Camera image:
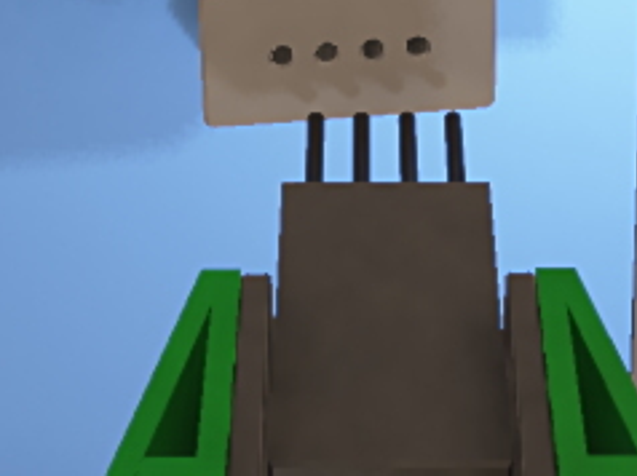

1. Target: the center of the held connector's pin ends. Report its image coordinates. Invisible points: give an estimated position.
(384, 118)
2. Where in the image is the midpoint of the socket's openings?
(349, 52)
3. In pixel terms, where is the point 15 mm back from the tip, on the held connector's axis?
(387, 286)
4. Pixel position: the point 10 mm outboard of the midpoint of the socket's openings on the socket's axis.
(362, 136)
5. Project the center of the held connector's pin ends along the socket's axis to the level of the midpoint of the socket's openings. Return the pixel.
(381, 100)
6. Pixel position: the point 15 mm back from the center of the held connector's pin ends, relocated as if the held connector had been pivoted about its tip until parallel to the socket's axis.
(407, 259)
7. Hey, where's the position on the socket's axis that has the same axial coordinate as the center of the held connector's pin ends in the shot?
(352, 69)
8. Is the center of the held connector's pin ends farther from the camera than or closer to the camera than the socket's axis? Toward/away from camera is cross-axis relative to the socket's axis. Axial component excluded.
Farther
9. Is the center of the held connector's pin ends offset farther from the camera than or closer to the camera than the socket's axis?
Farther
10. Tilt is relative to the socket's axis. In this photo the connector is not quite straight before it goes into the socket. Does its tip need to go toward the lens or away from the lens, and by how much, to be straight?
Away from the lens, 8°
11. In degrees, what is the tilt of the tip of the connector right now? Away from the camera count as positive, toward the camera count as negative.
-8°
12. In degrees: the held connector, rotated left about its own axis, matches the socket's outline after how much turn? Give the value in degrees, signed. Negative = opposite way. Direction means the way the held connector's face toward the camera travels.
0
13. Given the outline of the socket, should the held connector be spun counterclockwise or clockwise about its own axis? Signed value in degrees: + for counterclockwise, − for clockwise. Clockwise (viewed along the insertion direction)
0
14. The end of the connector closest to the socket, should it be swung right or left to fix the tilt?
It should be swung left.
